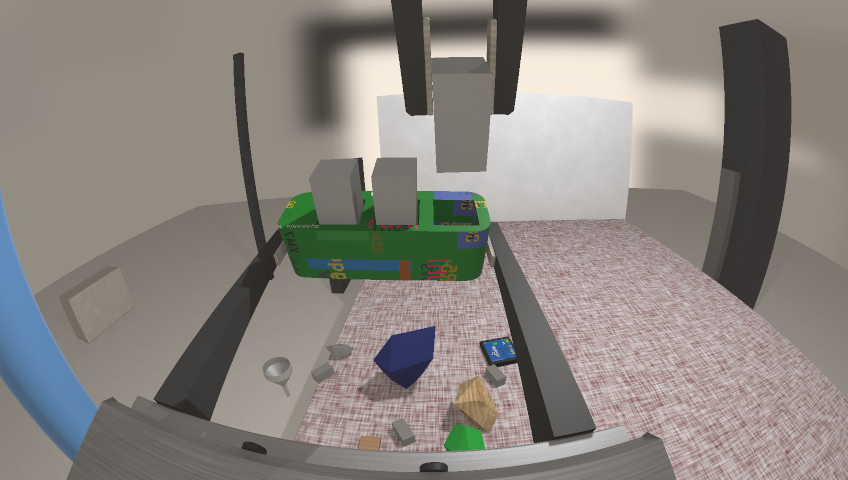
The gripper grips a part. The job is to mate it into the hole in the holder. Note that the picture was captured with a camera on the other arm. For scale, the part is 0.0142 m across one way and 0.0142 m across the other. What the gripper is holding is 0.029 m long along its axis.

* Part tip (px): (459, 158)
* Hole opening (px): (455, 211)
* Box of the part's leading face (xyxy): [435, 145, 486, 173]
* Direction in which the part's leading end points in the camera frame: [0.06, 0.66, 0.75]
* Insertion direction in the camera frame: [0.00, 0.77, 0.64]
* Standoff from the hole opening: 0.0260 m
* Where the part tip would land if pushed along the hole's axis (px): (454, 226)
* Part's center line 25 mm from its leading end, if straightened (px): (464, 76)
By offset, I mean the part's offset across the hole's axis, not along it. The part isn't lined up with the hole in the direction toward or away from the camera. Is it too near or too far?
Too near
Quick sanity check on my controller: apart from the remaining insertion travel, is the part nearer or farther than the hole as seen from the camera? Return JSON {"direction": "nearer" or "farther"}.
{"direction": "nearer"}
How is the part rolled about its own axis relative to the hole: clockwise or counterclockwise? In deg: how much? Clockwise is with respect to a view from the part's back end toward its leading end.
0°
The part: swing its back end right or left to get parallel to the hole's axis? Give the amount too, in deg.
Right, 2°
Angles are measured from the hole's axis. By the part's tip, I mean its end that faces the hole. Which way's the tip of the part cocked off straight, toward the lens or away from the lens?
Away
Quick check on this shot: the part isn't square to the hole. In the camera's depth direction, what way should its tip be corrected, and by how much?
Toward the camera, 9°
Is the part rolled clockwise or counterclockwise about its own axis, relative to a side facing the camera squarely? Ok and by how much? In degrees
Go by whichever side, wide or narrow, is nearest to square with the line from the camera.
Counterclockwise, 5°
